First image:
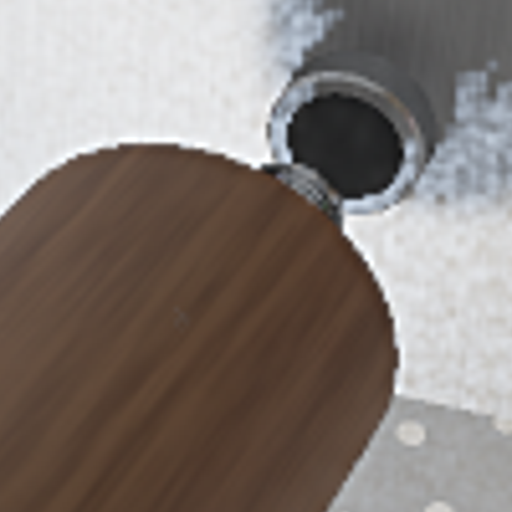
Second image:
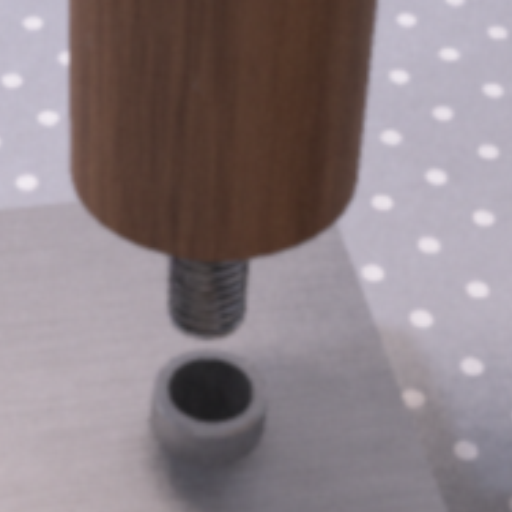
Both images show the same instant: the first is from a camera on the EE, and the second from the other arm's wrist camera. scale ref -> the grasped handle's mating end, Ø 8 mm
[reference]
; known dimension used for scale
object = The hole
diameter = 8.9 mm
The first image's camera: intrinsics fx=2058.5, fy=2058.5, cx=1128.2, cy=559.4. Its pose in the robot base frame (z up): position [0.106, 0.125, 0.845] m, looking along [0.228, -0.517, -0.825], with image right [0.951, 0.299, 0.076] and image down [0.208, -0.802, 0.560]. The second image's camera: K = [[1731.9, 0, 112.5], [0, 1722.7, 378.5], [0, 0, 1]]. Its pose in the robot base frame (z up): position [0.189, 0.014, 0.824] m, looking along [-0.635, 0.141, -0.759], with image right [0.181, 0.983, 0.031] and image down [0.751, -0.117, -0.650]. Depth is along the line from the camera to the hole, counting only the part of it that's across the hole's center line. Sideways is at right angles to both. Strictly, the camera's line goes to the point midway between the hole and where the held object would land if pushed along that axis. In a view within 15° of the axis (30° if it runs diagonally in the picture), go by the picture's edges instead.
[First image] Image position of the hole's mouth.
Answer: (345, 147)
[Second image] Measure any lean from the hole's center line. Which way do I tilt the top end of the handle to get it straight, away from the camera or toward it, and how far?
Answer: Toward the camera, 3 degrees
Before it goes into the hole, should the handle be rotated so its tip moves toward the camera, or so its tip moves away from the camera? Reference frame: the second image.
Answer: It should be rotated so its tip moves away from the camera.
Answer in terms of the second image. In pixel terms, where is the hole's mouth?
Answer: (210, 389)
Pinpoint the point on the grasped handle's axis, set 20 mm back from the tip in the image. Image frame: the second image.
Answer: (214, 156)
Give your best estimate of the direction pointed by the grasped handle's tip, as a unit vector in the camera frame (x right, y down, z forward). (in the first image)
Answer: [0.00, -0.56, 0.83]
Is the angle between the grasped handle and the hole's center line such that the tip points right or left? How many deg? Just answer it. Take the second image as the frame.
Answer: right, 2°
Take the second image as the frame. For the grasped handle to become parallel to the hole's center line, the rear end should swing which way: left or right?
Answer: right
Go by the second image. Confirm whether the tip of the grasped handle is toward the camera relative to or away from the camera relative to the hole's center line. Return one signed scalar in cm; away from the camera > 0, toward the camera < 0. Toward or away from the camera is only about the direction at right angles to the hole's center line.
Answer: +0.10
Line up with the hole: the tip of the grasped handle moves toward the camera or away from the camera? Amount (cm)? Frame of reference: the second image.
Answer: toward, 0.10 cm
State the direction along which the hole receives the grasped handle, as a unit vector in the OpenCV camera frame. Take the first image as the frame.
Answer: [-0.08, -0.56, 0.82]
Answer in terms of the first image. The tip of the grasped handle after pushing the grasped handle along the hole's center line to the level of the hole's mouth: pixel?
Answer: (326, 153)
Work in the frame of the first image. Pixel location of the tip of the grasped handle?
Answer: (292, 207)
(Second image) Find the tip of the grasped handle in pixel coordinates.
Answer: (206, 314)
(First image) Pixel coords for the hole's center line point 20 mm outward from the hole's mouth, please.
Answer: (277, 258)
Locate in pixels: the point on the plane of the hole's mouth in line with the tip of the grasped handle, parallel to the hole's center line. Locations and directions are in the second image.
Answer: (199, 381)
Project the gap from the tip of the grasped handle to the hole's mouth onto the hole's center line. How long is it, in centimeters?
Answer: 1.03 cm
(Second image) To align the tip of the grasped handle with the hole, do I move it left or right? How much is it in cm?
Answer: right, 0.13 cm
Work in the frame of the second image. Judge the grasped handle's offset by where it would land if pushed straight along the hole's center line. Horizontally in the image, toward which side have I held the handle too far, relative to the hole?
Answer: The left.
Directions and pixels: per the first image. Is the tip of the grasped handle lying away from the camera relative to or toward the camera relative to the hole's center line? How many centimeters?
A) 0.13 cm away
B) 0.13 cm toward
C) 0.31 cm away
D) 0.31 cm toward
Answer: A
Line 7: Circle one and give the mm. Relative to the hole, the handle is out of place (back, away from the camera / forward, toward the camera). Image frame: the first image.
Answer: Back, away from the camera, 1.3 mm
